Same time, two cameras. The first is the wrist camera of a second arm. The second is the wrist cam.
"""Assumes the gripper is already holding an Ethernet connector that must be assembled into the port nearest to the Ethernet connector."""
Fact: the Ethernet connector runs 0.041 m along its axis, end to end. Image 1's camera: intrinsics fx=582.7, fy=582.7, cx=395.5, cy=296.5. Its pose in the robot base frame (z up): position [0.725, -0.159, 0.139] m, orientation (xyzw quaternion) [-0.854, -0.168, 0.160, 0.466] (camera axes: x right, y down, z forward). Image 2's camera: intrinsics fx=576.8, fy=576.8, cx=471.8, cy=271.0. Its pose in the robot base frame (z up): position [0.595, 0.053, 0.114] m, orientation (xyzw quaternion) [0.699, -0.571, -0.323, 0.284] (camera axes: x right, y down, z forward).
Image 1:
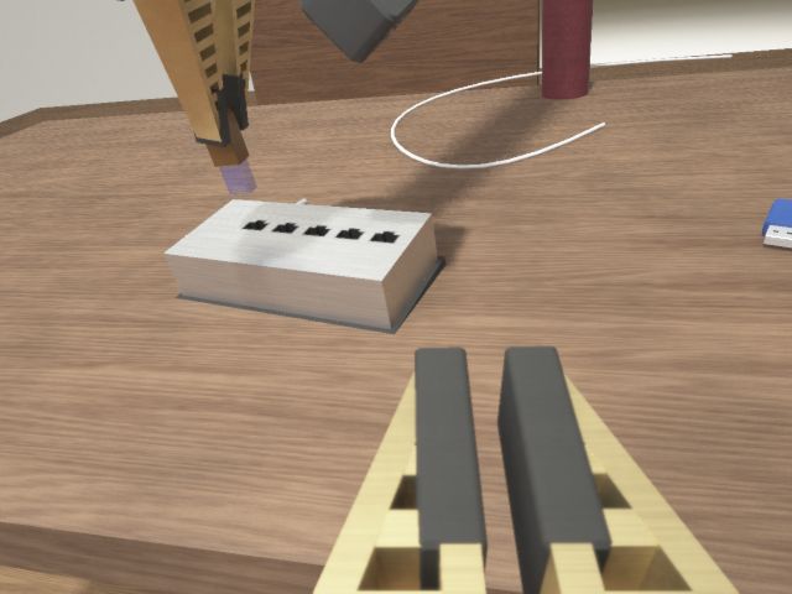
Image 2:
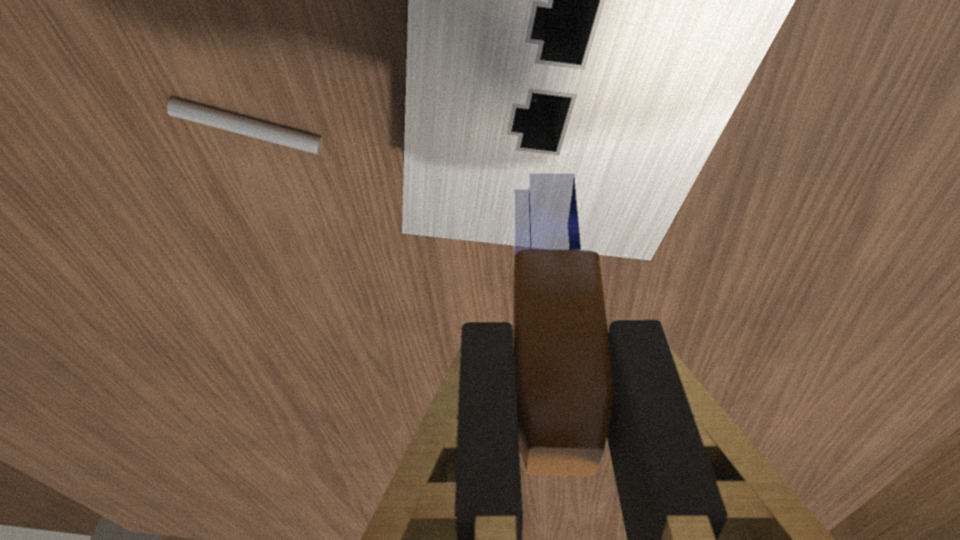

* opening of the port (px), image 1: [255, 226]
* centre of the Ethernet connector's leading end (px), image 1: [243, 191]
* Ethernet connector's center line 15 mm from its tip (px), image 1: [232, 161]
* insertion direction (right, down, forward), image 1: [0.15, 0.80, 0.58]
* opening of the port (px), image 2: [544, 123]
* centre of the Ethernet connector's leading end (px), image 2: [549, 199]
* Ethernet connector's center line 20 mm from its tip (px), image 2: [555, 307]
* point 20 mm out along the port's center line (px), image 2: [549, 202]
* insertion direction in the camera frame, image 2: [0.04, -0.78, 0.63]
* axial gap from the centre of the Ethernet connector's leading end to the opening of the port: 0.0193 m
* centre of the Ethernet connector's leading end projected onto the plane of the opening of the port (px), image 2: [544, 123]
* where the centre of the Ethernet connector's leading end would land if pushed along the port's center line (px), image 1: [255, 226]
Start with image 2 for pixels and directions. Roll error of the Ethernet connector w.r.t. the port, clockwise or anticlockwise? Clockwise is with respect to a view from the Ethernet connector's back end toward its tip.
anticlockwise
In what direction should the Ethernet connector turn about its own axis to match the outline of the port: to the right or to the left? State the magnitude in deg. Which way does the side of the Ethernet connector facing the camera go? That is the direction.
9 degrees right
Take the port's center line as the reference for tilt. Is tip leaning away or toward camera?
toward
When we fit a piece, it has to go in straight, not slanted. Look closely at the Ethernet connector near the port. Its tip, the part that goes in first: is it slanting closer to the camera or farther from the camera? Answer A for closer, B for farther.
A
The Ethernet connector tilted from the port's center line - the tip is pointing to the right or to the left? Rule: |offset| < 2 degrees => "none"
none
